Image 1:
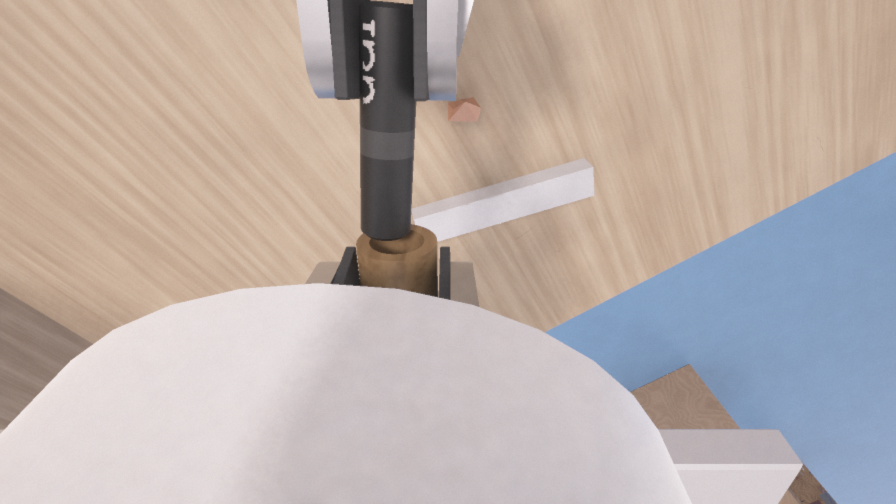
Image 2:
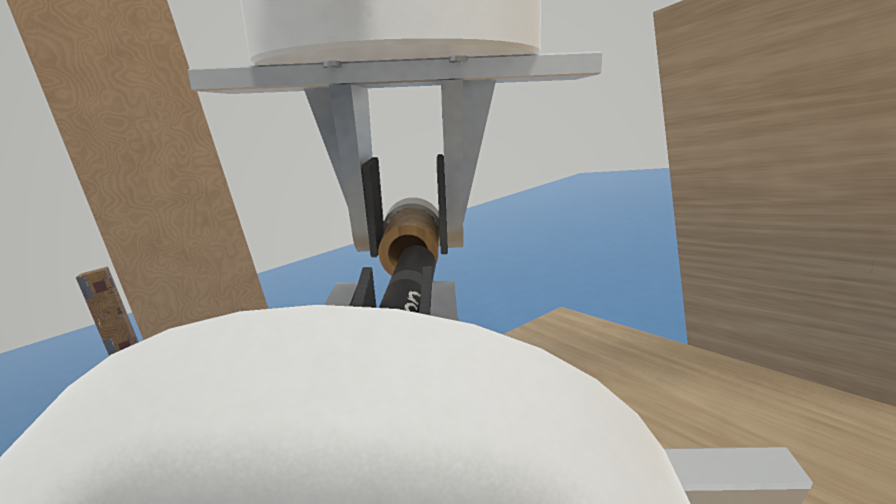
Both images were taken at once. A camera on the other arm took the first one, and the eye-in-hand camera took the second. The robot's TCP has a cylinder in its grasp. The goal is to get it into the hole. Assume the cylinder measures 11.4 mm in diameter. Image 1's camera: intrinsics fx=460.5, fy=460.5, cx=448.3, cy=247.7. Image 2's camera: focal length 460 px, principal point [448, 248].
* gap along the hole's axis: 1 mm
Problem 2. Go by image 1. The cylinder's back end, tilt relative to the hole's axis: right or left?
right
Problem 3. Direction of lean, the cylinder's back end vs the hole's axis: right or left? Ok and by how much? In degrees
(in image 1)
5 deg right
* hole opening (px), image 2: [408, 253]
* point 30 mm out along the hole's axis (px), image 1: [388, 104]
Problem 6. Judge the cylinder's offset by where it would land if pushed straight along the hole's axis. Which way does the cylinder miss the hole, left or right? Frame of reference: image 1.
left
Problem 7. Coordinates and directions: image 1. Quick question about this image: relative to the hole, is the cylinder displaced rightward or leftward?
It's displaced leftward.
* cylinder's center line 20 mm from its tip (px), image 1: [387, 145]
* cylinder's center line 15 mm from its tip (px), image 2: [411, 283]
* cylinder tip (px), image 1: [385, 232]
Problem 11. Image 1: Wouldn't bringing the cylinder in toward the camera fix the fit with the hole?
Yes
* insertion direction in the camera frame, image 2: [-0.02, -0.33, 0.94]
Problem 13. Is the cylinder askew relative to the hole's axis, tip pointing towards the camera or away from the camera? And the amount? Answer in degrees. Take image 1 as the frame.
1 deg towards
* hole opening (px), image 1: [396, 240]
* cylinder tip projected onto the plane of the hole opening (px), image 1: [386, 236]
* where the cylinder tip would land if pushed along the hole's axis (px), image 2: [417, 260]
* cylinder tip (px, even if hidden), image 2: [417, 261]
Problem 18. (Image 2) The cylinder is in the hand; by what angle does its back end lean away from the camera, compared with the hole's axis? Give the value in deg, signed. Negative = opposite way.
3
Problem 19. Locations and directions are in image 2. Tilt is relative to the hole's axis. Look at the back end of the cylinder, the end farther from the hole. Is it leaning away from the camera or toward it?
Away
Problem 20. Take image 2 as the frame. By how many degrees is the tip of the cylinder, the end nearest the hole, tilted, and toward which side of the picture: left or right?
4° to the right
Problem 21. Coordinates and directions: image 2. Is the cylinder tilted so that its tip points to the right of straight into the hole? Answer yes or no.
yes
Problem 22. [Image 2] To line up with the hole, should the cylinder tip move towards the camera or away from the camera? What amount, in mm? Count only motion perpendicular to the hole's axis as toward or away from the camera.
2 mm towards
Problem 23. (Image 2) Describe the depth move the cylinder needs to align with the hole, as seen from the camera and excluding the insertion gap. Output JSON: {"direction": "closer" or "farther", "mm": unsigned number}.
{"direction": "closer", "mm": 2}
